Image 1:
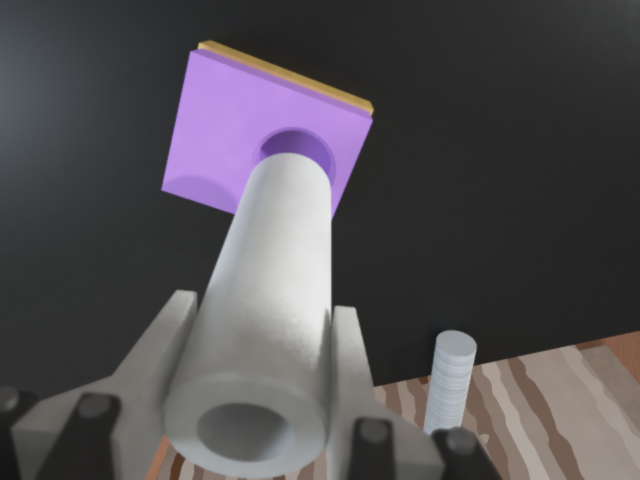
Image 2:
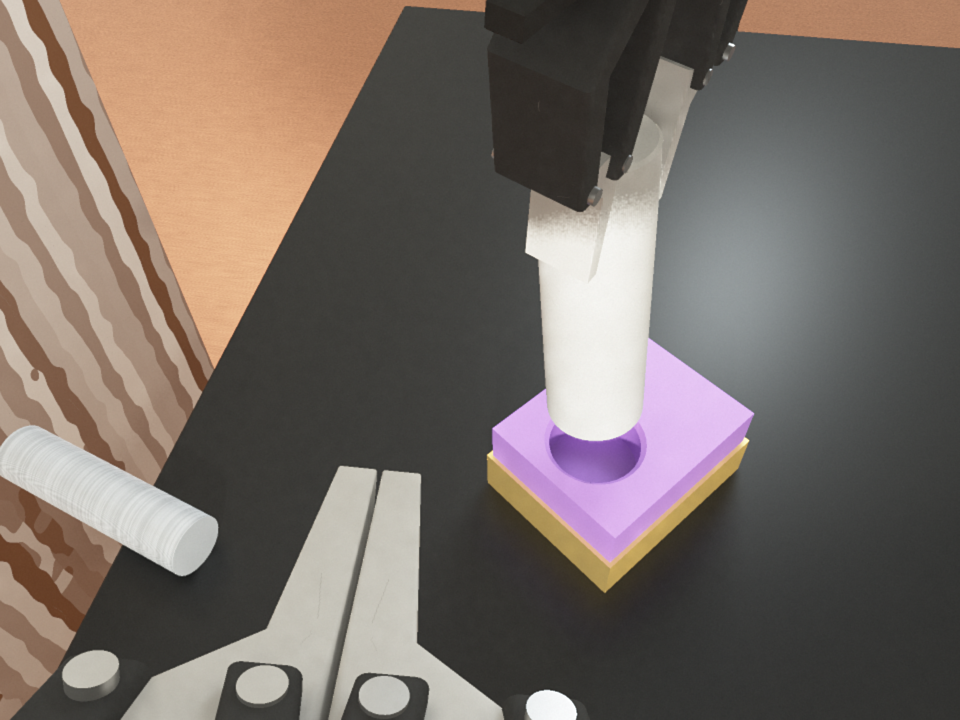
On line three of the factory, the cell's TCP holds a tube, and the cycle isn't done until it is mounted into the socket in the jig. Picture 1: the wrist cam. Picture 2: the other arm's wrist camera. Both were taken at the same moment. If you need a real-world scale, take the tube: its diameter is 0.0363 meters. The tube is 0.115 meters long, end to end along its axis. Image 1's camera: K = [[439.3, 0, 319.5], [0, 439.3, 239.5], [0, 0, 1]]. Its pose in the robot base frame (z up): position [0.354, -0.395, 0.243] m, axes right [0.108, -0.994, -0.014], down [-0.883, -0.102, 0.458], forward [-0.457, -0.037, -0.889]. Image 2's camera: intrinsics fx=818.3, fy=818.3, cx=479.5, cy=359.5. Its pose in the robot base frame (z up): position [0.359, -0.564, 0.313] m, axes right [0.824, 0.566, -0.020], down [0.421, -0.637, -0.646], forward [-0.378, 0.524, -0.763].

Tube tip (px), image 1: (289, 192)
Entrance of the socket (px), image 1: (293, 169)
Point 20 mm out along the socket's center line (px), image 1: (290, 184)
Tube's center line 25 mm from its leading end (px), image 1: (283, 221)
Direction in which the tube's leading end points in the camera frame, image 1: [0.02, -0.54, 0.84]
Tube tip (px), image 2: (594, 402)
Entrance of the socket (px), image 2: (595, 440)
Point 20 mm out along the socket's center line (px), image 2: (599, 410)
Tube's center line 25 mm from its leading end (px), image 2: (595, 357)
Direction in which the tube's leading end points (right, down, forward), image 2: [0.10, 0.68, 0.73]
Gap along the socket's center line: 23.1 mm
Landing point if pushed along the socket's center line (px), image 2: (589, 437)
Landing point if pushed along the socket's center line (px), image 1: (292, 175)
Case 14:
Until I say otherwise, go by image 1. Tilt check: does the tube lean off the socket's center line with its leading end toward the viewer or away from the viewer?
Toward
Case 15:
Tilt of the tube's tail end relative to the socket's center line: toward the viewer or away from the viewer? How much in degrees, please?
5.2 degrees away
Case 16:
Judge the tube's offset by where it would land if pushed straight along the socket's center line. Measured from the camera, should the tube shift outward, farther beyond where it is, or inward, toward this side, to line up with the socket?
Inward
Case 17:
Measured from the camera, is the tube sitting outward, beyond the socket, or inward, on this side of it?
Outward
